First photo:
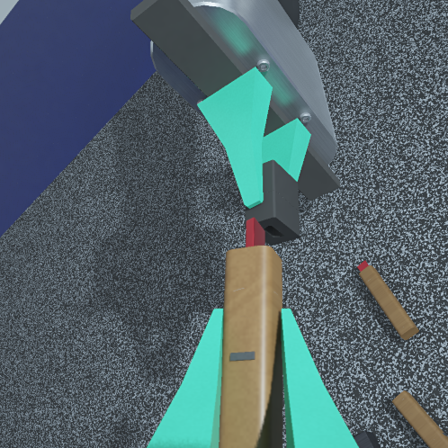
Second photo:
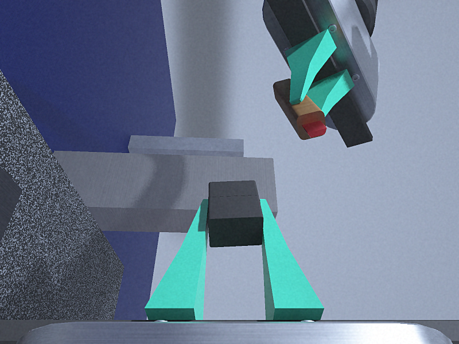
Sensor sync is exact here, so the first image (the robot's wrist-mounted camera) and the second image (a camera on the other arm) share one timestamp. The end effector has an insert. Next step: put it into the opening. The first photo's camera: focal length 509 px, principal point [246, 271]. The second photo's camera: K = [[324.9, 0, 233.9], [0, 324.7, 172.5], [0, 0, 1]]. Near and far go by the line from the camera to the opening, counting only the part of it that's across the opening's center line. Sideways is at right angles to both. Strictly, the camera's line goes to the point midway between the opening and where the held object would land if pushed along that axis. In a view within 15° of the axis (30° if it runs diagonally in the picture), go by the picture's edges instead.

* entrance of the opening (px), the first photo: [273, 232]
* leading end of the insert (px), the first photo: [254, 225]
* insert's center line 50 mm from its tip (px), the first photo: [251, 412]
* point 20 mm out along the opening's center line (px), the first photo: [274, 282]
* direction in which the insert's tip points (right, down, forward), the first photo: [0.02, -0.92, 0.38]
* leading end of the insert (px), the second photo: [317, 133]
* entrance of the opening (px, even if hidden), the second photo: [232, 194]
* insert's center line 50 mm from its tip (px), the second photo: [292, 101]
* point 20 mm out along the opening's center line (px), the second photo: [230, 170]
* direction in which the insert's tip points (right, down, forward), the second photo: [0.06, 0.48, -0.88]
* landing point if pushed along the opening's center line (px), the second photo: [331, 153]
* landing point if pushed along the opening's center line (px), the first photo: [254, 164]
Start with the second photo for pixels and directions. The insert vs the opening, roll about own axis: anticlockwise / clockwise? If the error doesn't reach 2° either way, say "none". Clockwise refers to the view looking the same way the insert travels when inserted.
clockwise
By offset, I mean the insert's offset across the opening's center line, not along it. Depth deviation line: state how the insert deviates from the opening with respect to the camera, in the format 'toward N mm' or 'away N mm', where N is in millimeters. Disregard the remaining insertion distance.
toward 3 mm
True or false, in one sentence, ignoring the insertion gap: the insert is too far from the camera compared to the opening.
False, it is not too far from the camera.
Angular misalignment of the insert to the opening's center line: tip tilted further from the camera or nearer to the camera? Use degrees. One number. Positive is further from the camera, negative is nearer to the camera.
-1
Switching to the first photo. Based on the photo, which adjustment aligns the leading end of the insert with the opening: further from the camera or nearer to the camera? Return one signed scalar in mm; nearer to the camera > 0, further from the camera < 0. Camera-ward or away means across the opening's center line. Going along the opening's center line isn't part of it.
-43
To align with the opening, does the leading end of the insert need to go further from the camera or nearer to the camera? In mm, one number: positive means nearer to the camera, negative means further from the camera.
-43
